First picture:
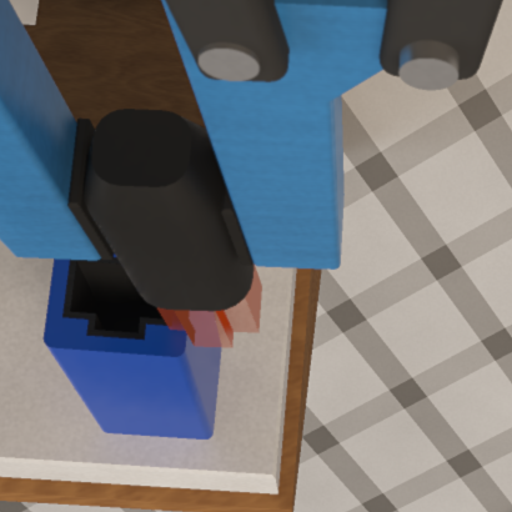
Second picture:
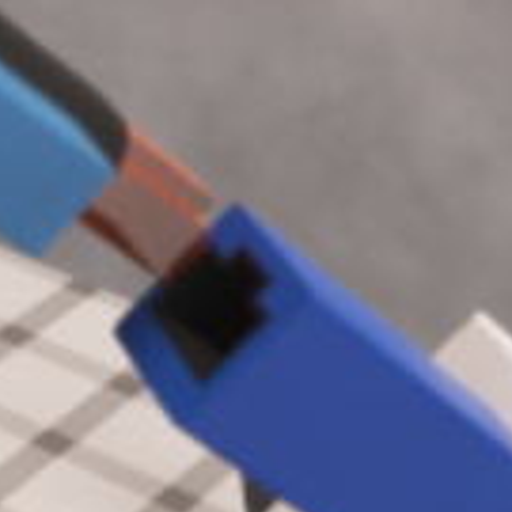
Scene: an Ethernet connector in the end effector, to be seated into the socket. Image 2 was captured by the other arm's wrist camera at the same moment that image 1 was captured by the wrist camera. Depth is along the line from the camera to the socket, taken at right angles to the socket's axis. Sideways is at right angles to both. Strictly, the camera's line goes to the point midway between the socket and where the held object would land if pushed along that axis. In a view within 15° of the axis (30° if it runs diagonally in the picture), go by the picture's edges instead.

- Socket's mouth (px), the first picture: (121,289)
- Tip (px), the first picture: (216,308)
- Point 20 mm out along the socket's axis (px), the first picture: (94,226)
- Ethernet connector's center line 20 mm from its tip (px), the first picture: (188,247)
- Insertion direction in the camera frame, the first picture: [-0.14, 0.24, 0.96]
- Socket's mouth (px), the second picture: (207,313)
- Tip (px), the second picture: (166,230)
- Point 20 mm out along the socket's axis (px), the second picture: (65,206)
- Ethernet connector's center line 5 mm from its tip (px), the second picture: (135,207)
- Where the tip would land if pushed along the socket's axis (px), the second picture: (170,233)
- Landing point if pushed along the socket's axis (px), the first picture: (217,310)
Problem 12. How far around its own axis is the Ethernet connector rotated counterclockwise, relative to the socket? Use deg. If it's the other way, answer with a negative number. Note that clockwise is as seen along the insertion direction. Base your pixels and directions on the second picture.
1
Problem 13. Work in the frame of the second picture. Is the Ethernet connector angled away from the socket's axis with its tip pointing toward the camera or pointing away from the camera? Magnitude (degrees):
5° away
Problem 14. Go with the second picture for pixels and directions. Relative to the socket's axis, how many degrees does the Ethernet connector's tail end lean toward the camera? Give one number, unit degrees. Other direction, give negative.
5
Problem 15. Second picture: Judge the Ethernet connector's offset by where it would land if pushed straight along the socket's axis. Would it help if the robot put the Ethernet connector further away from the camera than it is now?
No
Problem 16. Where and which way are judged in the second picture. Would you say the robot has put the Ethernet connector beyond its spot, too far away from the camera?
Yes
